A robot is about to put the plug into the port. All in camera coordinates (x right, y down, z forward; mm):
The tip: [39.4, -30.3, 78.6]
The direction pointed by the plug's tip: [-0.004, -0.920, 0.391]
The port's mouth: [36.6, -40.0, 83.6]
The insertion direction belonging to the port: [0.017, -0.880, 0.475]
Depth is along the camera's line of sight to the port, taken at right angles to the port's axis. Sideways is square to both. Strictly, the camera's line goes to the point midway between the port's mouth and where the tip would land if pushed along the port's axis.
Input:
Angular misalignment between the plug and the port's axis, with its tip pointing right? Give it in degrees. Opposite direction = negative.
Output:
+1.9
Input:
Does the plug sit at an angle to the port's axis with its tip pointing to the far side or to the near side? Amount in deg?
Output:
Near side, 5.1°
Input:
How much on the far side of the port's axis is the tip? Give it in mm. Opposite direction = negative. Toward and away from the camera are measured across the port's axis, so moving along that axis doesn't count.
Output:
+1.8
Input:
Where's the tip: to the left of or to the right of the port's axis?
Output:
Right
